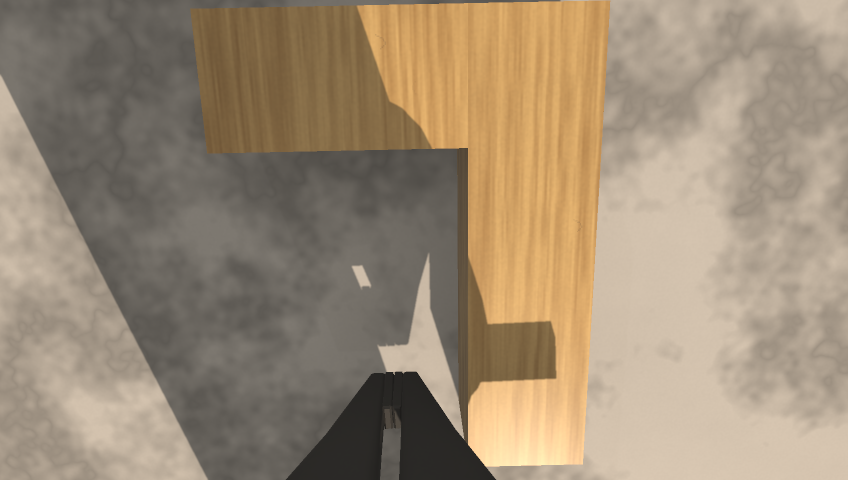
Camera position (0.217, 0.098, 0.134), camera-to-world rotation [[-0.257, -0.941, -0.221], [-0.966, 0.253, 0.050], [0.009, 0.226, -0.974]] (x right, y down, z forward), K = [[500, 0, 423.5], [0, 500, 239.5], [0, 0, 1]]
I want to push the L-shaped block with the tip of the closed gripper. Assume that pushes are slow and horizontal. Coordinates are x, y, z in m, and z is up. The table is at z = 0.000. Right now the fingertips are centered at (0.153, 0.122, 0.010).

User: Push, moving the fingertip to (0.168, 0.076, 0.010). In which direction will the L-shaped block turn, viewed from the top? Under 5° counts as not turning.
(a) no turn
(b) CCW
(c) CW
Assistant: b

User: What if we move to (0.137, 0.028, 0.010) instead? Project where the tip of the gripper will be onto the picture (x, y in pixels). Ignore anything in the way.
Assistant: (751, 349)
